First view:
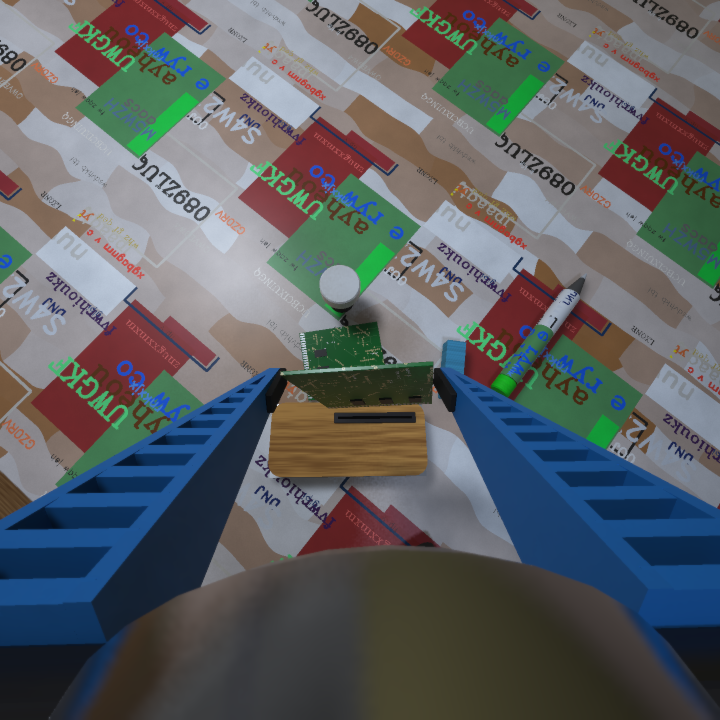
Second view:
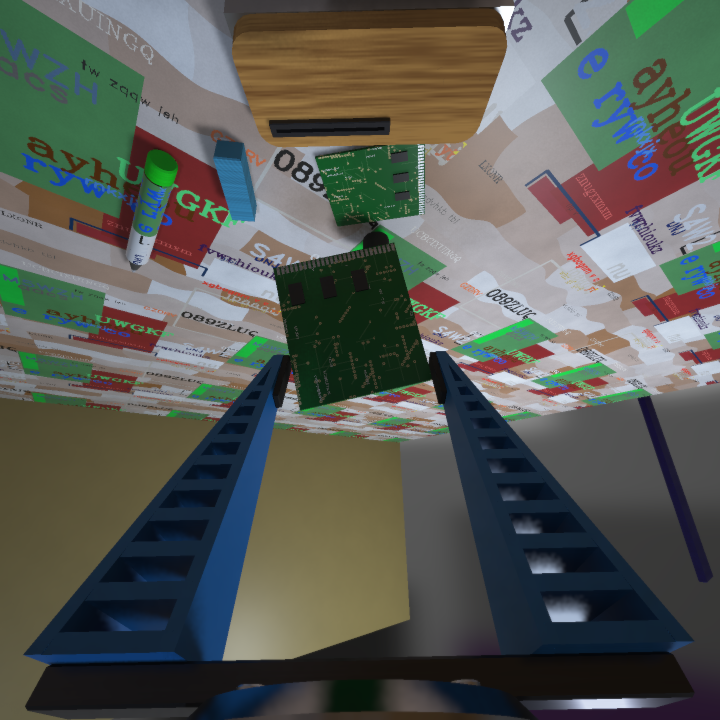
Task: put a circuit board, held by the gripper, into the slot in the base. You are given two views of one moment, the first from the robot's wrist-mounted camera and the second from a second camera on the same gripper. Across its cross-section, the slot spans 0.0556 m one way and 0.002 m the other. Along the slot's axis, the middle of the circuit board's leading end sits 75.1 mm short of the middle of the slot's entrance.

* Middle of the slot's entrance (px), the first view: (375, 417)
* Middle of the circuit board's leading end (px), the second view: (334, 255)

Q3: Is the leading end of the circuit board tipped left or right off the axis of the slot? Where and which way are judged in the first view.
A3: Right

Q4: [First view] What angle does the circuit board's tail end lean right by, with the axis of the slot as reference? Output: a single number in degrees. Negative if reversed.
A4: -11.9
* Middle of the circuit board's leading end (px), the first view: (379, 404)
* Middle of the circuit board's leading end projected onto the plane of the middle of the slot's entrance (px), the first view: (372, 425)

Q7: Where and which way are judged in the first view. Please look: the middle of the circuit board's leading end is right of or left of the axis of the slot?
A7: Left

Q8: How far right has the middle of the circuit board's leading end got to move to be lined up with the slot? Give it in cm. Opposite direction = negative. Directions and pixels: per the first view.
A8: 0.2
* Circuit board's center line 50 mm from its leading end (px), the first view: (361, 379)
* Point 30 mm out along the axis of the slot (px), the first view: (377, 409)
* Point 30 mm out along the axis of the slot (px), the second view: (330, 179)
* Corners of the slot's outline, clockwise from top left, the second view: (276, 129), (383, 127), (383, 130), (277, 133)
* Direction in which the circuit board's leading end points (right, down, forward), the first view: [0.18, 0.32, 0.93]
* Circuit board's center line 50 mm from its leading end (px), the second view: (359, 361)

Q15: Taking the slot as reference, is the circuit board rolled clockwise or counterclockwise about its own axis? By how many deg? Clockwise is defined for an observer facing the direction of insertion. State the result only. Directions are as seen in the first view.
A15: 0.0°

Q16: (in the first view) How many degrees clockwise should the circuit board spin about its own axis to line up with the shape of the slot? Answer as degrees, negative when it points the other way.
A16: 0.0

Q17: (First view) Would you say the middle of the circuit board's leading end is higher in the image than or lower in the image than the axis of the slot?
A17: Lower

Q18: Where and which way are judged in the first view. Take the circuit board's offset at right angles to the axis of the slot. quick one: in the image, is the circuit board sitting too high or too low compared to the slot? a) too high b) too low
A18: b
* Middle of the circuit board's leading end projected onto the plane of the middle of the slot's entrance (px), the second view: (334, 119)
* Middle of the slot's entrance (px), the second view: (330, 130)

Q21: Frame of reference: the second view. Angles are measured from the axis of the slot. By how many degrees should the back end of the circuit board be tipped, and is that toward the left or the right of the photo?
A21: 11.9°, toward the left.

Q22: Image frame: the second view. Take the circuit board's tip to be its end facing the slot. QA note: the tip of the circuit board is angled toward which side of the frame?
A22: Left
